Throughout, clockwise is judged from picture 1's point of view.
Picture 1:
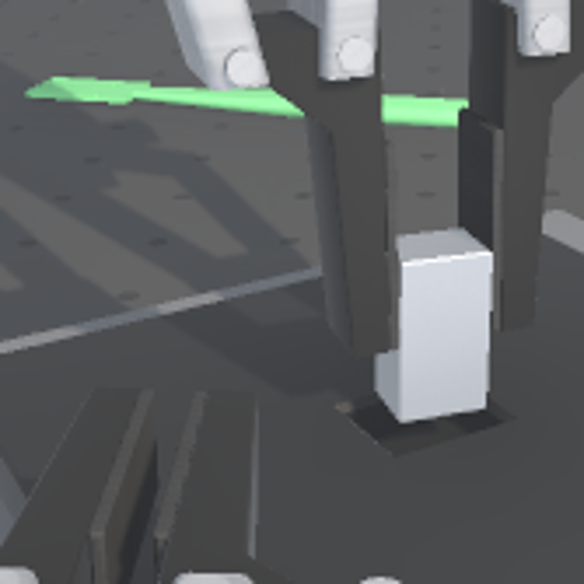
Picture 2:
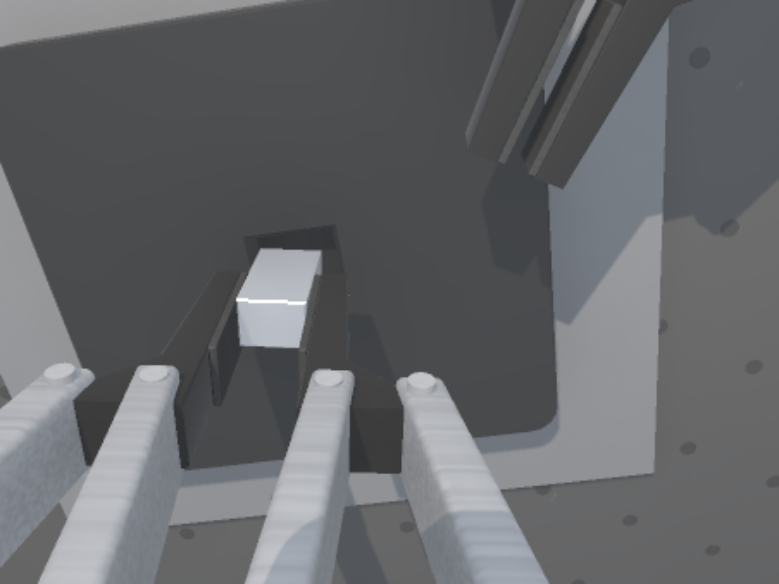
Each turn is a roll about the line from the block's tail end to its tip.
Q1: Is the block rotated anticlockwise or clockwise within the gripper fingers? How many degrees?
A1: 0 degrees
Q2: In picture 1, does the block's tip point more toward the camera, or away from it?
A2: Away
